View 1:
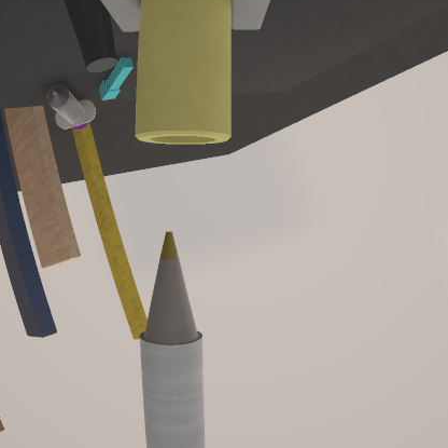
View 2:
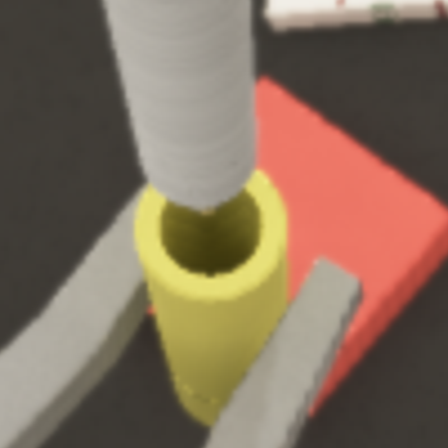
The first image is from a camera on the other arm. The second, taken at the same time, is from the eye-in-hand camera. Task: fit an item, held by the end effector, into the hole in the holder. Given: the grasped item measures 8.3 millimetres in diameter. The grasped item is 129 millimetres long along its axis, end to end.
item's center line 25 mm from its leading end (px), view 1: [174, 409]
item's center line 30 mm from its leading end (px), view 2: [187, 66]
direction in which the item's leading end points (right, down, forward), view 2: [0.01, 0.27, 0.96]
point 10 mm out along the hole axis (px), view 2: [205, 188]
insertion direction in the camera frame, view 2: [0.01, 0.27, 0.96]
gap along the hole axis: 12.0 mm
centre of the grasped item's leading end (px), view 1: [169, 231]
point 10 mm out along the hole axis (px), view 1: [182, 215]

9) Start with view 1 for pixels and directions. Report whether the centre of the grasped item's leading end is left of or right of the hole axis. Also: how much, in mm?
left, 1.8 mm
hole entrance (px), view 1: [183, 139]

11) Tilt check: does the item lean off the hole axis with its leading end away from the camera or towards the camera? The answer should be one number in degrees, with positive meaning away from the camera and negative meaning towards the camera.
0
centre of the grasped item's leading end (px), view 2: [207, 211]
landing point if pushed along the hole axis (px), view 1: [169, 138]
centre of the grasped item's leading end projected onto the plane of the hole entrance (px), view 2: [214, 254]

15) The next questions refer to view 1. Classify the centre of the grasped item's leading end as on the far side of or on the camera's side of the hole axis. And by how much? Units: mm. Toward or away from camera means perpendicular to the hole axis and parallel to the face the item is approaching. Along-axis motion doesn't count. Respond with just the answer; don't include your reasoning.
camera's side, 1.7 mm

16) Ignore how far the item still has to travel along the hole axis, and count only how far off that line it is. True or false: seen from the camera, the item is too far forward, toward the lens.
True
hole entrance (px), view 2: [210, 226]

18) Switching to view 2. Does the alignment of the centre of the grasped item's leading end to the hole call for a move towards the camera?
no

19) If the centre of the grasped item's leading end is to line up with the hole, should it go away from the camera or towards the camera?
away
